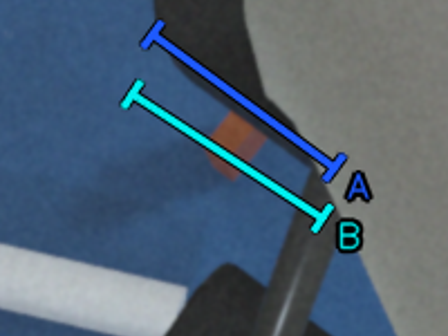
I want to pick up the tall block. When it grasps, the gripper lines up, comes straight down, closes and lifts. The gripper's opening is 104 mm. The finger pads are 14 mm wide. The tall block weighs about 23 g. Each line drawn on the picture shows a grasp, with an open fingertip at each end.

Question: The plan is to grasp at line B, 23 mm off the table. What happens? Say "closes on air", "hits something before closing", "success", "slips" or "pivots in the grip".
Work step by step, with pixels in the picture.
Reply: Open fingertips: (132, 94) and (322, 218)
Way in: clear.
The fingers overlap it by 40 mm from their tips.
Width at the pads: 12 mm
Once gripped, the pads press on it head-on.
Weight: about 23 g
Center of mass: (241, 136), 12 mm horizontally from the middle of where it's gripped
The pads can hold that.
Answer: success
